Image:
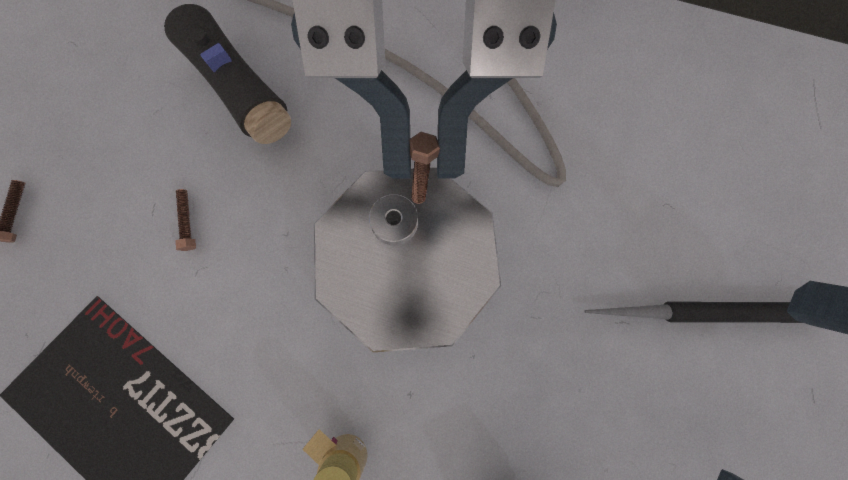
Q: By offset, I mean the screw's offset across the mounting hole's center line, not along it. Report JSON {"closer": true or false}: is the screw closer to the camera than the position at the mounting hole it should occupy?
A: {"closer": true}
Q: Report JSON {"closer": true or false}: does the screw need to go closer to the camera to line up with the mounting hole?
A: {"closer": false}
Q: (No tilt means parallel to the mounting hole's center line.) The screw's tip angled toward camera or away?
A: toward
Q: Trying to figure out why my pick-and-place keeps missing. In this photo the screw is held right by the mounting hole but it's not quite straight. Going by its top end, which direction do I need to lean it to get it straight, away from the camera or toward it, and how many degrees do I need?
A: Toward the camera, 13°
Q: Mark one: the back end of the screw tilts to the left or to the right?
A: right
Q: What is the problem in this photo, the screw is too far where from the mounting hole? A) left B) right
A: B
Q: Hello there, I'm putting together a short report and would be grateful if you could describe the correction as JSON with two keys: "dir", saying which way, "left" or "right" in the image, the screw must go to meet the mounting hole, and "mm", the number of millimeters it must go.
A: {"dir": "left", "mm": 9.9}
